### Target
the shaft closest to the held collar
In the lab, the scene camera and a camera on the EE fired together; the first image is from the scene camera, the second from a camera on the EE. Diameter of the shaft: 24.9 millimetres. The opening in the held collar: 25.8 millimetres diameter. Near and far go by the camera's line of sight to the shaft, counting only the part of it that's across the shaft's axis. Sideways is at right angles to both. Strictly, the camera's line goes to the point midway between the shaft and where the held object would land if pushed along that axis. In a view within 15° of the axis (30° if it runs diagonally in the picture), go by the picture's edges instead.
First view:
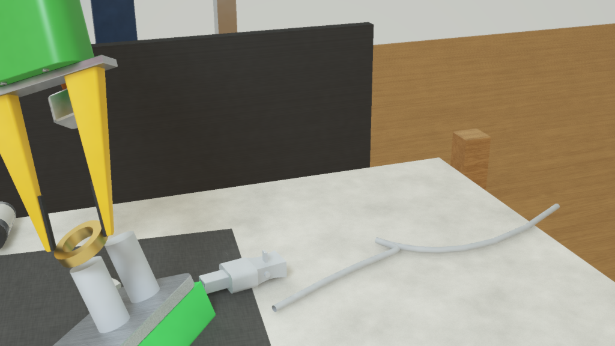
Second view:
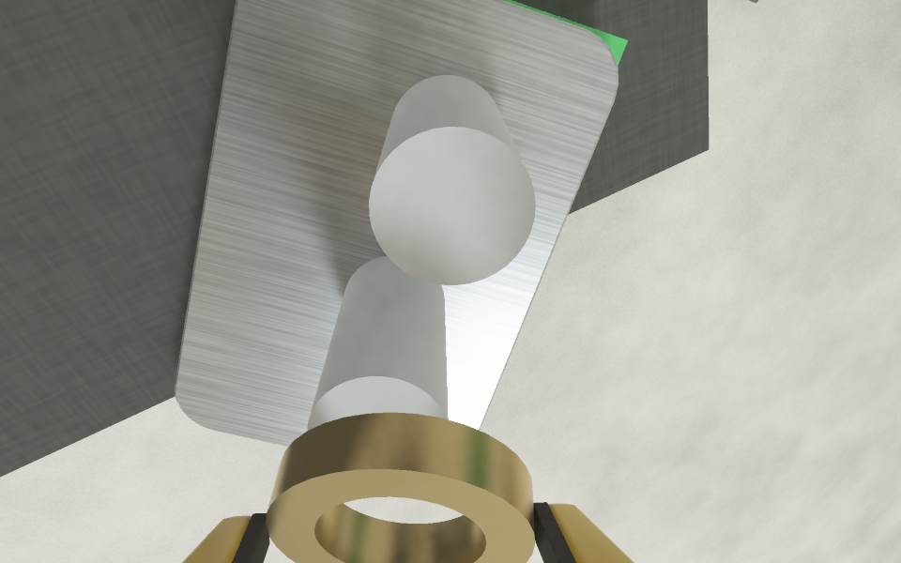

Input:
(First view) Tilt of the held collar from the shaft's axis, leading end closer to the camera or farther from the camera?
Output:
Farther

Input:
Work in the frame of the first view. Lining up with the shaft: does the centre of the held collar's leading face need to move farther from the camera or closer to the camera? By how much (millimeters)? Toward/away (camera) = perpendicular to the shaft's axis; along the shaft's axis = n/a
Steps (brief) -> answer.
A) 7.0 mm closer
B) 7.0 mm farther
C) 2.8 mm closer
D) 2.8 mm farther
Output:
The first view: leading end at (84,247), shaft at (85,264)
The second view: leading end at (406,485), shaft at (378,435)
Let g be the gap along the axis, d the offset away from the first view's camera, and s the offset to the right in the first view
s ≈ 4.6 mm
In the first view it looks 11.1 mm out along the axis: 0.97 g + 0.23 d = 11.1
In the second view it looks 7.3 mm out along the axis: 0.63 g - 0.63 d - 0.46 s = 7.3
Solving: g = 12.1 mm, d = -2.8 mm
Final answer: D

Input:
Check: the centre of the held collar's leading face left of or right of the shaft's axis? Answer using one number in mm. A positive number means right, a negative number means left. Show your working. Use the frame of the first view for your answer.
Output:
Leading end at (84,247), shaft at (85,264)
Gap along the axis ≈ 12.1 mm
Pushed straight on, it lands at (91,262)
Its miss has a component of 6.5 px right
Scale that way ≈ 1.42 px/mm
Offset = 6.5 / 1.42 = 4.6 mm
Final answer: 4.6

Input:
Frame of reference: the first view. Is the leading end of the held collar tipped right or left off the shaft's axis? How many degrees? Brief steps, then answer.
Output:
Leading end at (84,247)
10 mm back along its center line: (77,238)
If it were straight, that would be at (79,235)
The difference has a component of 3.0 px left
At about 1.43 px/mm, that's 3.0 / 1.43 = 2.1 mm
Its back end leans asin(2.1 / 10) = 12° that way, so its leading end points right
Final answer: Right, 12 degrees
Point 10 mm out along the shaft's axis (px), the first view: (79,252)
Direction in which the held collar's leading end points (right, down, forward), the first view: [0.42, 0.75, 0.51]
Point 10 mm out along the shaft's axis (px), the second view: (373,475)
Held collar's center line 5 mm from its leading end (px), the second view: (403,515)
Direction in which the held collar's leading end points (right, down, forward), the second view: [0.05, -0.68, 0.73]
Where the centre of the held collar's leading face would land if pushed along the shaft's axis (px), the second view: (409,436)

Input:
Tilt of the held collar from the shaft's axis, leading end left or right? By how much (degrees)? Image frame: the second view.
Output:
Right, 2 degrees

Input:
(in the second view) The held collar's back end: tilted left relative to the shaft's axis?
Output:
Yes
